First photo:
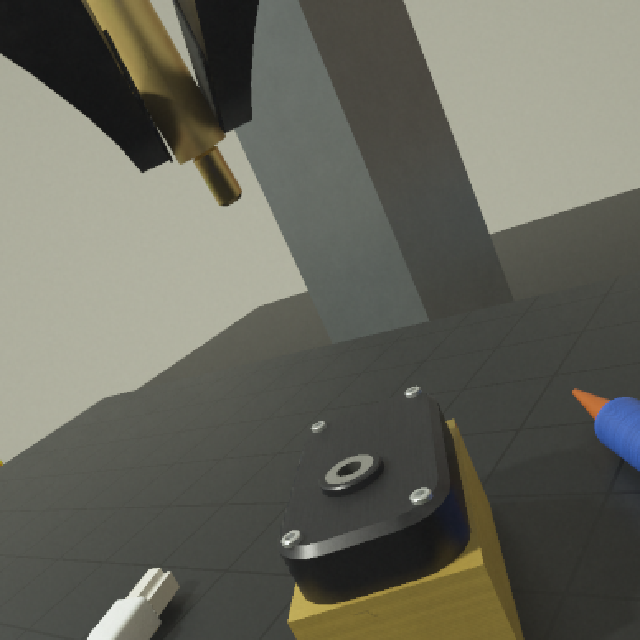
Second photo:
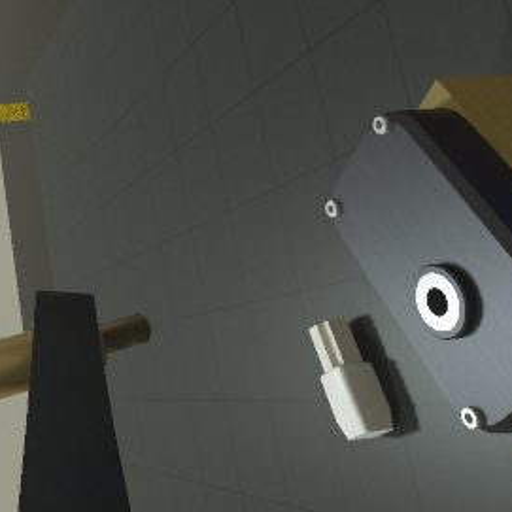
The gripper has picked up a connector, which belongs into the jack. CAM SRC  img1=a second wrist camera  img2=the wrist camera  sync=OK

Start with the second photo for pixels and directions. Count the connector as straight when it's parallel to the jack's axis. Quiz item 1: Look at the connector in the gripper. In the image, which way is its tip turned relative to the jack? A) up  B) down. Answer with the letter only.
A

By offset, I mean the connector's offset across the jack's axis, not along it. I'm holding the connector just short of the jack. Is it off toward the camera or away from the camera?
It's off toward the camera.

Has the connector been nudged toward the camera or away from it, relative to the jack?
Toward it

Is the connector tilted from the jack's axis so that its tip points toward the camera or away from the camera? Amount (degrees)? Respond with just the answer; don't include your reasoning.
away, 3°
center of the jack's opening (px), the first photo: (349, 469)
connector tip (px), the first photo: (232, 201)
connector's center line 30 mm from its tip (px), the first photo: (146, 53)
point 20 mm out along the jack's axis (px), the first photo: (312, 392)
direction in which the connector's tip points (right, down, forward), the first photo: [0.48, 0.77, 0.42]
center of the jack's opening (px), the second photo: (437, 302)
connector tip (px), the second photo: (146, 326)
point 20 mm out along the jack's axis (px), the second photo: (346, 311)
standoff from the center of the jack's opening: 62.9 mm
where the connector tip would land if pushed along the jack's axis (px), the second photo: (443, 296)
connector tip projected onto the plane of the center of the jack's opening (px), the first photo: (358, 466)
